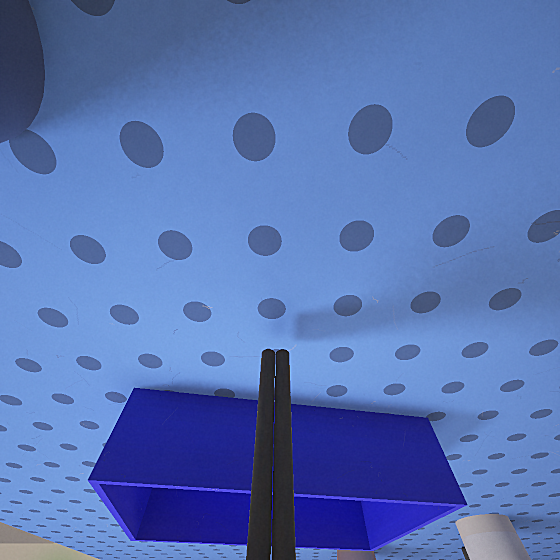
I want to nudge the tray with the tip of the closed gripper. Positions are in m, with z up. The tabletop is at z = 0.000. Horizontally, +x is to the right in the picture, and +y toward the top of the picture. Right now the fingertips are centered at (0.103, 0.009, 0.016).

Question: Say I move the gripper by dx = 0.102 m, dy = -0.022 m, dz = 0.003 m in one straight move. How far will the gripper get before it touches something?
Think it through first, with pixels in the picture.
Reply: Path of the gripper's tip: (275, 360) to (491, 396)
Height above the table: 0.016 m to 0.020 m
Nothing is in the way.
Answer: All the way
